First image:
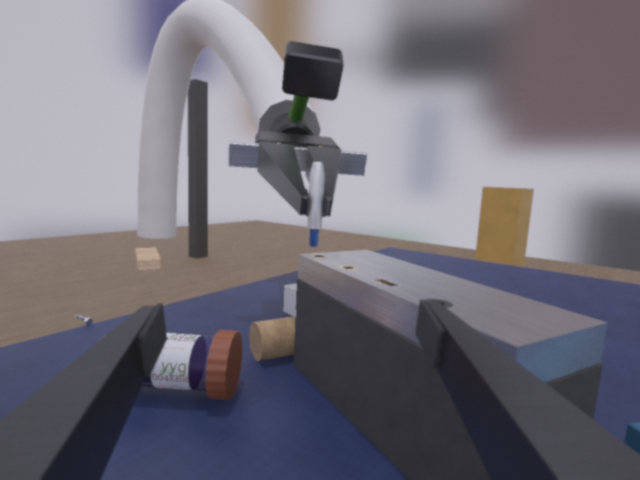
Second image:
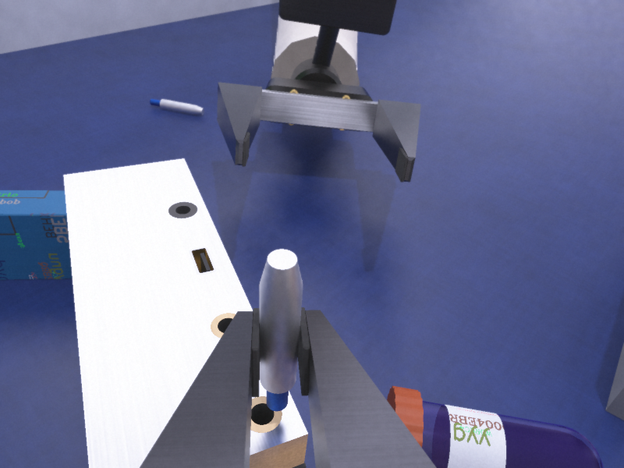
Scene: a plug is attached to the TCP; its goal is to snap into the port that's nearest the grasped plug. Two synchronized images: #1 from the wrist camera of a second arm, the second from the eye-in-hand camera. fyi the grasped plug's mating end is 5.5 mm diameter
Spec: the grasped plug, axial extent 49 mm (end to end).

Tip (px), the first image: (313, 246)
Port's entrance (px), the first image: (319, 256)
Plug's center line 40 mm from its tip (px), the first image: (317, 178)
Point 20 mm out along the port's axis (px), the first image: (320, 222)
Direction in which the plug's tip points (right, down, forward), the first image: [-0.06, 0.99, 0.13]
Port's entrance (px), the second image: (262, 414)
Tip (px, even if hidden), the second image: (277, 403)
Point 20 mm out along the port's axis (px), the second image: (263, 366)
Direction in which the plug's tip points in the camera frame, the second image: [-0.06, 0.77, 0.63]
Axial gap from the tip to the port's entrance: 6 mm
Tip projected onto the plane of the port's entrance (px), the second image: (276, 415)
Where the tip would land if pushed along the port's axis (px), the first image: (312, 255)

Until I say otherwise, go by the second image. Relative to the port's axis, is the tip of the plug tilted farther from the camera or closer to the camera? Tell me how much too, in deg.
Farther, 1.2°

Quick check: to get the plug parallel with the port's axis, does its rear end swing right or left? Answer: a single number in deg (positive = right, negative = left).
+0.8

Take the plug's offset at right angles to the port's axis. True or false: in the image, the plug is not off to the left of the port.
True

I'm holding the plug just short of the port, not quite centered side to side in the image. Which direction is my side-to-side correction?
Leftward.

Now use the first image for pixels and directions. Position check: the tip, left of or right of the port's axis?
Left

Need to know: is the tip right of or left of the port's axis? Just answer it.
Left

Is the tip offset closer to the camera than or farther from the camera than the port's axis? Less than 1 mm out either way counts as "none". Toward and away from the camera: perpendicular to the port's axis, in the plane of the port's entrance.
none
